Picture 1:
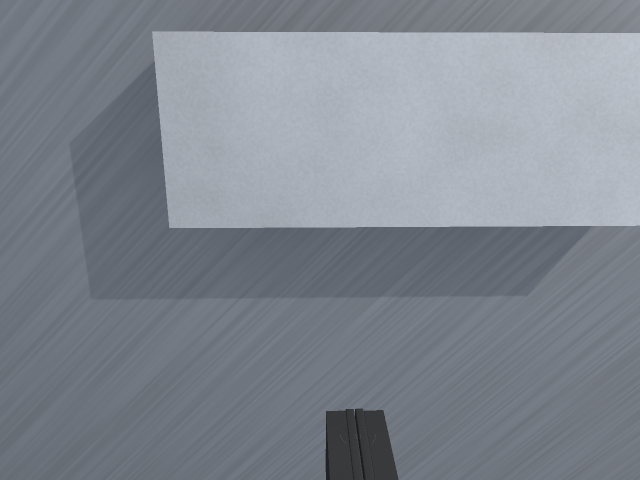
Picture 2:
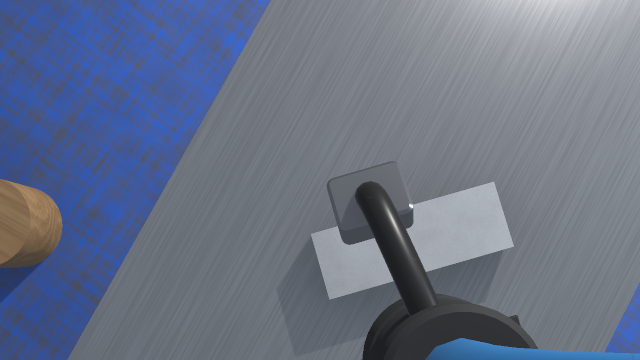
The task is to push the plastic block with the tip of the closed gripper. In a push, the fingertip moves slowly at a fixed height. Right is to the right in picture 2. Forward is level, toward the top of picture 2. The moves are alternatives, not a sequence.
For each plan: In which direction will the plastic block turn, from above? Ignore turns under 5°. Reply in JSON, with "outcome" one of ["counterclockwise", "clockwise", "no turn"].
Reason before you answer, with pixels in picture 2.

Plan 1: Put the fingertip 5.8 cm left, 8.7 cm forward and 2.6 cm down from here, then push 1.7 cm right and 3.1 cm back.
Center of mass: [410, 240]
Path: [318, 205] to [346, 254]
Looking along the push, its line passes 4.0 cm right of the center of mass.
Pushing on the right turns it counterclockwise.
Answer: {"outcome": "counterclockwise"}

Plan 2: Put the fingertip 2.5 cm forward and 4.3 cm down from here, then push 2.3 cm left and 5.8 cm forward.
Center of mass: [410, 240]
Path: [407, 303] to [371, 213]
Looking along the push, its line passes 1.6 cm left of the center of mass.
Pushing on the left turns it clockwise.
Answer: {"outcome": "clockwise"}
